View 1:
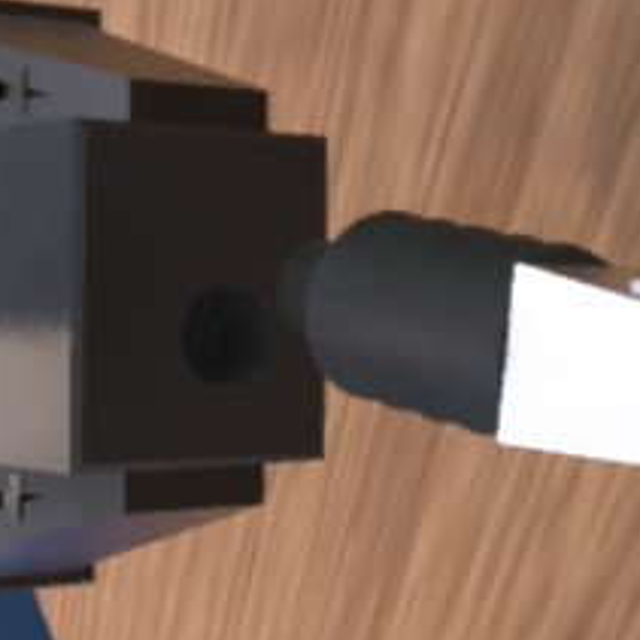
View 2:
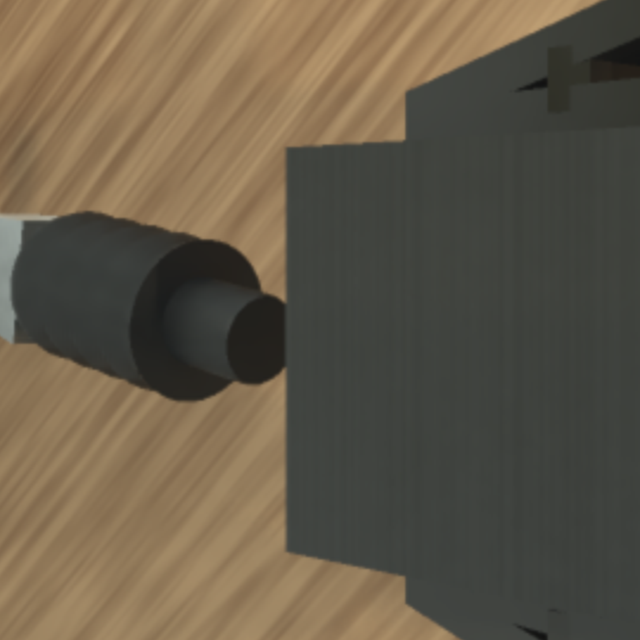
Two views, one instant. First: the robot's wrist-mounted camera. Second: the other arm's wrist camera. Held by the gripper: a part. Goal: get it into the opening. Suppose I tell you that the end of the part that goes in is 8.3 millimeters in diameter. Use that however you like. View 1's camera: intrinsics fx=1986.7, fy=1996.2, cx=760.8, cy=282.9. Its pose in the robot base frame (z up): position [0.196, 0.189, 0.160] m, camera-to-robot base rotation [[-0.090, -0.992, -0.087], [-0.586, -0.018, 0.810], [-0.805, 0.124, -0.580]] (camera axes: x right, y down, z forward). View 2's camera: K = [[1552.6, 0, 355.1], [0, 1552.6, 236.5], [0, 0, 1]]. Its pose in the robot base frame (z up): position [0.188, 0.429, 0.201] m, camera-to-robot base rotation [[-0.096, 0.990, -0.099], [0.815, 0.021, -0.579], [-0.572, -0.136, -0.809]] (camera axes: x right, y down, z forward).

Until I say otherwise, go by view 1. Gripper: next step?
Tilt the part's back end 8° up in the image and 4° towards the camera, pivoting on its leading end. Move the part 4.1 mm down in the image and 1.1 mm away from the camera. Then slide it straight in.
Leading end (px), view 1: [317, 288]
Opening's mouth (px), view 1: [228, 334]
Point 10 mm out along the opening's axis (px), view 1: [288, 336]
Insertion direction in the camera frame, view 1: [-0.70, 0.00, 0.71]
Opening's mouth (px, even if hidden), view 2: [407, 298]
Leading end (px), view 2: [261, 340]
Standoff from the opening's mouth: 16.3 mm
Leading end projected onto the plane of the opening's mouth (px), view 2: [398, 349]
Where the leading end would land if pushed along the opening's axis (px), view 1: [218, 288]
